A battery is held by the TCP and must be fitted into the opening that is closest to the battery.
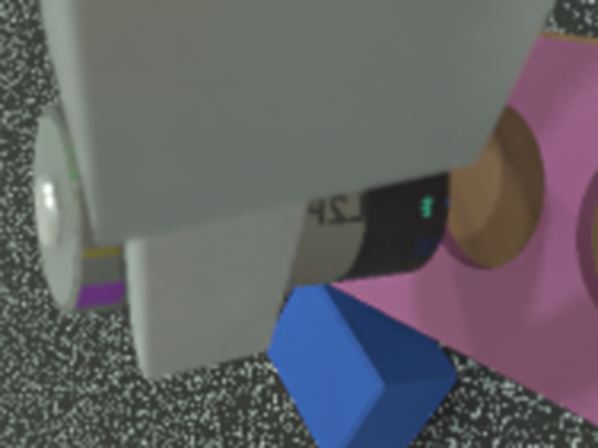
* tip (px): (399, 182)
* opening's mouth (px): (481, 183)
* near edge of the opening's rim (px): (545, 185)
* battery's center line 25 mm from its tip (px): (239, 195)
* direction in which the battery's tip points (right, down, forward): [0.95, -0.09, 0.31]
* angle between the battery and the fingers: 76.7°
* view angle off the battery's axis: 57.2°
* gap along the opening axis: 1.7 cm
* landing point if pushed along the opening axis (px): (480, 184)
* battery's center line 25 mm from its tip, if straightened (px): (250, 181)

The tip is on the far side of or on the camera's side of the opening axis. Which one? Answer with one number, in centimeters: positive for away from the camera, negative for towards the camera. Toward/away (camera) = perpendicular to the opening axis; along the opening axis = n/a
0.0

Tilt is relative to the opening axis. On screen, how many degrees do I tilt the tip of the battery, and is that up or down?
4.3°, down

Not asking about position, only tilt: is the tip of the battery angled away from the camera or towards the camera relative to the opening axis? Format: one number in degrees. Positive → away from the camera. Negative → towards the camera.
-7.4
